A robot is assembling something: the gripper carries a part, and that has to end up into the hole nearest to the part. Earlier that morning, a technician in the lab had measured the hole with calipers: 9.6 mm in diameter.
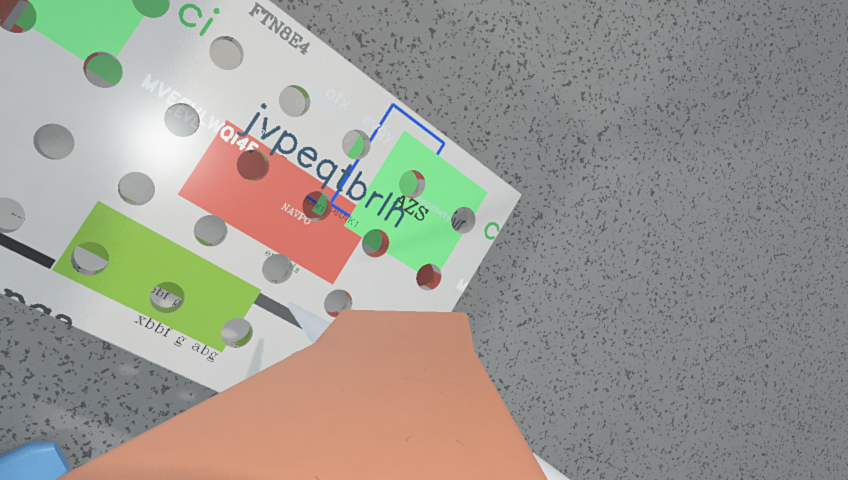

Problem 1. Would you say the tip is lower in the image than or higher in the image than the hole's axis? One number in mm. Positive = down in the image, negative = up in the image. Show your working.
Tip at (290, 305), hole at (277, 268)
Gap along the axis ≈ 20.5 mm
Pushed straight in, it lands at (278, 289)
Its miss has a component of 20.4 px down in the image
Scale that way ≈ 3.11 px/mm
Offset = 20.4 / 3.11 = 6.6 mm
Answer: +6.6
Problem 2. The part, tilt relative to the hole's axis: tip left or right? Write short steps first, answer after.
Tip at (290, 305)
20 mm back along its center line: (310, 323)
If it were straight, that would be at (305, 324)
The difference has a component of 5.5 px right
At about 3.91 px/mm, that's 5.5 / 3.91 = 1.4 mm
Its back end leans asin(1.4 / 20) = 4° that way, so its tip points left
Answer: Left
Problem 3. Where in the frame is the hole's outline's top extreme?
(277, 253)
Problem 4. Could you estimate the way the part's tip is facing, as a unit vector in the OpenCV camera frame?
[-0.45, -0.14, 0.88]
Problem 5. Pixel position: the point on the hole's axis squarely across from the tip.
(289, 282)
